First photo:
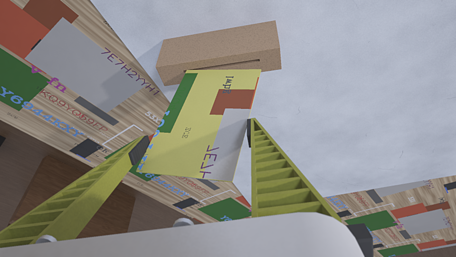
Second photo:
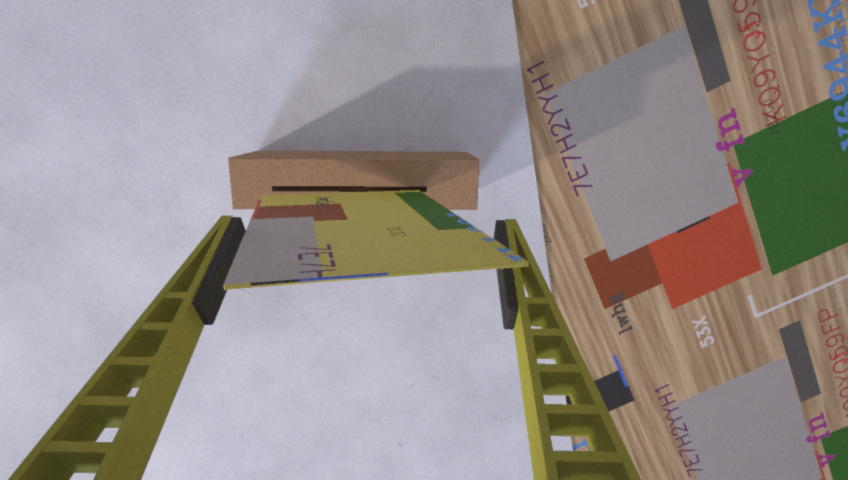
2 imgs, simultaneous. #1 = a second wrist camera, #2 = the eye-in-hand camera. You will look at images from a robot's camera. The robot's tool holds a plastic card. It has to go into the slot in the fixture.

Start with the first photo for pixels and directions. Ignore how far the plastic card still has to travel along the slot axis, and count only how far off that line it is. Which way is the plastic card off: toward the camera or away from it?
Toward the camera, 1 mm.

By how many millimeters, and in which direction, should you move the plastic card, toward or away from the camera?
1 mm away from the camera

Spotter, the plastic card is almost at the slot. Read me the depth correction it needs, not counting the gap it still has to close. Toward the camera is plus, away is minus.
-1 mm

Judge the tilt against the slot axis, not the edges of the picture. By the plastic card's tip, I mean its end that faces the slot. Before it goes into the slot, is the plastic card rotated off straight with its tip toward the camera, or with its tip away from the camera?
It's rotated with its tip toward the camera.

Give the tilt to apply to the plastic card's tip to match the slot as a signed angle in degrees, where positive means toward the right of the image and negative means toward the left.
-12°

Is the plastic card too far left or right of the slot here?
right

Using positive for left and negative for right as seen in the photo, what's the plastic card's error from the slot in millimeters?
-2 mm
